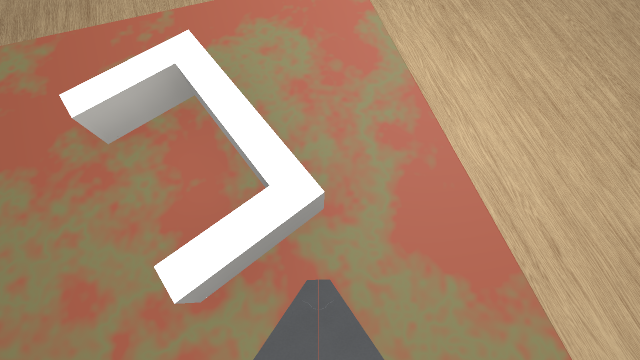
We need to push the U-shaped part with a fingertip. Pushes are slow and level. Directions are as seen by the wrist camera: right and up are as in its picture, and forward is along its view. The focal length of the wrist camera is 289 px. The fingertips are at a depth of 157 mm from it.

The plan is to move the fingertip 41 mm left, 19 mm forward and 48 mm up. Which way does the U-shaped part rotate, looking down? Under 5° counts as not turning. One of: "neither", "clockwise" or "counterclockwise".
neither

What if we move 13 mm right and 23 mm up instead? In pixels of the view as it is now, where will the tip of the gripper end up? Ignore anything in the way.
(342, 246)

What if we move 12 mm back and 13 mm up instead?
(318, 272)
